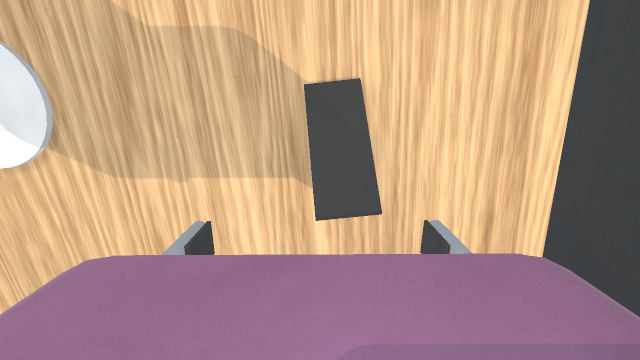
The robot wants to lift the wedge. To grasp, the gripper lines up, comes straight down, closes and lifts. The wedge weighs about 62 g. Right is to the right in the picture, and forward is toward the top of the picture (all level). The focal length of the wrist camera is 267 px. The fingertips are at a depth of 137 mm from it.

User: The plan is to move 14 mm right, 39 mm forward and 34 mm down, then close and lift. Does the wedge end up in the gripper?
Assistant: Yes

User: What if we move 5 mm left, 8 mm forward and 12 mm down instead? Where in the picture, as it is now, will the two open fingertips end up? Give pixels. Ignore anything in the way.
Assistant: (209, 214) and (405, 213)

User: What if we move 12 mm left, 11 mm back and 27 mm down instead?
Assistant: (212, 231) and (384, 231)
